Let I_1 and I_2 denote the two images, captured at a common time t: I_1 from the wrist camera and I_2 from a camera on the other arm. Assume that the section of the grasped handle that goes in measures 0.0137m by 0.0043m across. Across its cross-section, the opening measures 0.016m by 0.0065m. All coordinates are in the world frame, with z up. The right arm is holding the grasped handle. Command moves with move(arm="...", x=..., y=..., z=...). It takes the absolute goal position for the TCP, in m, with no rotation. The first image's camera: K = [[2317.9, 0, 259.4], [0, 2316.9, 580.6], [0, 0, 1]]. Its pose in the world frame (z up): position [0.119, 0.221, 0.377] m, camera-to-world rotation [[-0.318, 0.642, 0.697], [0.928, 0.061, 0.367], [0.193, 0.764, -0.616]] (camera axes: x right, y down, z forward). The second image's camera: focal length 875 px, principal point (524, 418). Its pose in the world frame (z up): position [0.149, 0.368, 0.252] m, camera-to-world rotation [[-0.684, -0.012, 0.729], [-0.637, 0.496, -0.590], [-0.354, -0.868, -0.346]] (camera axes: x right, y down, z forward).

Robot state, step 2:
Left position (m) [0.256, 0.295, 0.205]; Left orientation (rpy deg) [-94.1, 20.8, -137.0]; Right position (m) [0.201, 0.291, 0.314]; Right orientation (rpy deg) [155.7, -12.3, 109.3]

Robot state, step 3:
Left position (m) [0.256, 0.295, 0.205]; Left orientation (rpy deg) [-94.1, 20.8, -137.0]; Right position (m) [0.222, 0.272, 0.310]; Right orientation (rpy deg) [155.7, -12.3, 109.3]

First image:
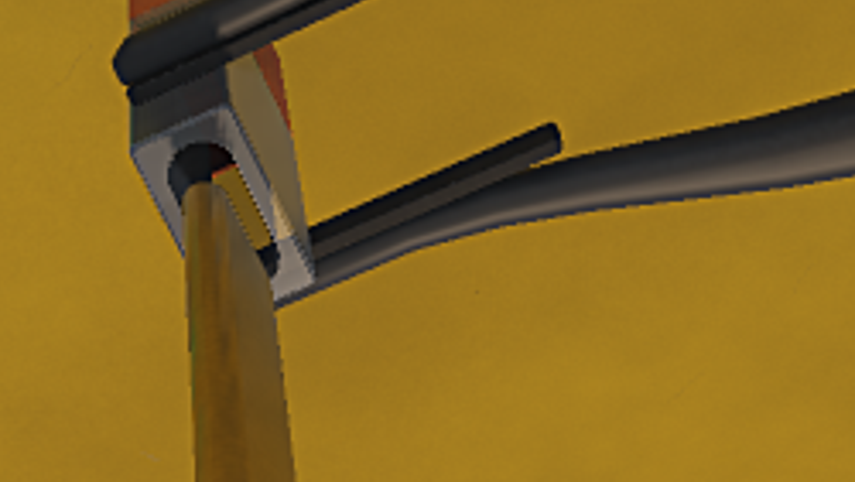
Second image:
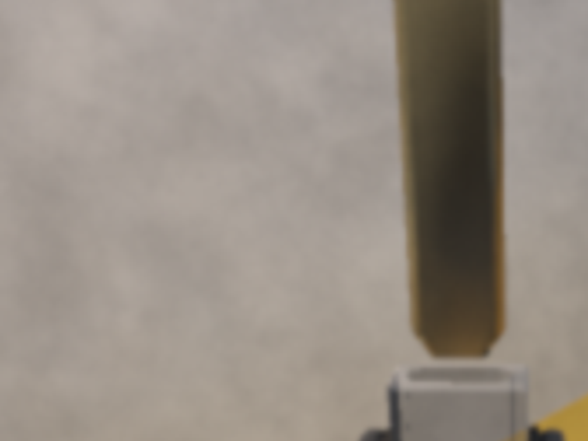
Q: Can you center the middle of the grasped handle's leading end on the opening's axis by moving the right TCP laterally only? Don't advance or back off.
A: move(arm="right", x=0.222, y=0.272, z=0.310)
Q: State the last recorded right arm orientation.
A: [155.7, -12.3, 109.3]
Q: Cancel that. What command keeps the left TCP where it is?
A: move(arm="left", x=0.256, y=0.295, z=0.205)
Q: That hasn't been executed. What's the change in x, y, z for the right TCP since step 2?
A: [0.021, -0.019, -0.004]
